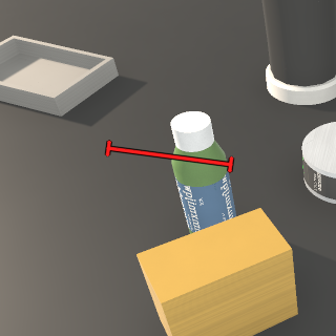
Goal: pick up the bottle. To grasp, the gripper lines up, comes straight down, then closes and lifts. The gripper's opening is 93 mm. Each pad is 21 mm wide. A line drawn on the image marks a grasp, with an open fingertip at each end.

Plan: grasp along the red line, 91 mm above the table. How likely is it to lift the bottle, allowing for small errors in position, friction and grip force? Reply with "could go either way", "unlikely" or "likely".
unlikely
